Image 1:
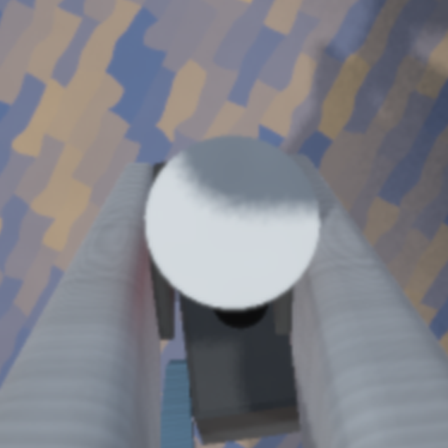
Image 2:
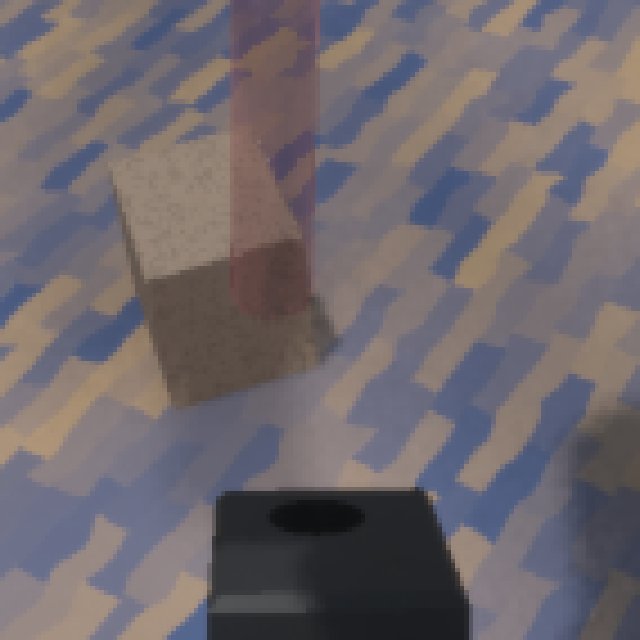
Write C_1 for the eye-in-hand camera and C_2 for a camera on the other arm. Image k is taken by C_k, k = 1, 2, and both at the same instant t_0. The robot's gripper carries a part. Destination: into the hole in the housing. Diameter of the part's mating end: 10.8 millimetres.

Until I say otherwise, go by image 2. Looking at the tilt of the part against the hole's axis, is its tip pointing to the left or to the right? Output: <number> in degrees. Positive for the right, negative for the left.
-1

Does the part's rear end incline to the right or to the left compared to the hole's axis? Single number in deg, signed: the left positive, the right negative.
-1

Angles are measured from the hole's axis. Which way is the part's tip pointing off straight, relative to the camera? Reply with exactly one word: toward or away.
away

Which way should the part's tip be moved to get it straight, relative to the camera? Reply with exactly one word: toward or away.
toward

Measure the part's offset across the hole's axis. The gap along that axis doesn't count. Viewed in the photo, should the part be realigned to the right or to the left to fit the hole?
Right

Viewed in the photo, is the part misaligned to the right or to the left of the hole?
Left

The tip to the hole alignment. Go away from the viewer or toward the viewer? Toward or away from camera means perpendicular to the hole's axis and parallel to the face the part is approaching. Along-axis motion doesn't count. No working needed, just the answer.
Away

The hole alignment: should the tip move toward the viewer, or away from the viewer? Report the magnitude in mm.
Away, 2.0 mm
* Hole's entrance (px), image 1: (240, 301)
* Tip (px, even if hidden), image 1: (210, 271)
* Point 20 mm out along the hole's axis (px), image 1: (240, 275)
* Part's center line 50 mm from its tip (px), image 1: (216, 258)
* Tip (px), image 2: (271, 301)
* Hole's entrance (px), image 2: (316, 516)
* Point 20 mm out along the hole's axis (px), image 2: (317, 373)
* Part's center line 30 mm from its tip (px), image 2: (274, 88)
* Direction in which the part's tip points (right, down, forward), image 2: [-0.03, 0.94, 0.35]
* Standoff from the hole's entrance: 30.2 mm
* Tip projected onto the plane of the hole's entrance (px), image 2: (271, 522)
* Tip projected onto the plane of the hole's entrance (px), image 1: (214, 312)

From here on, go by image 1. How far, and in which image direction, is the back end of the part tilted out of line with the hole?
2° to the right
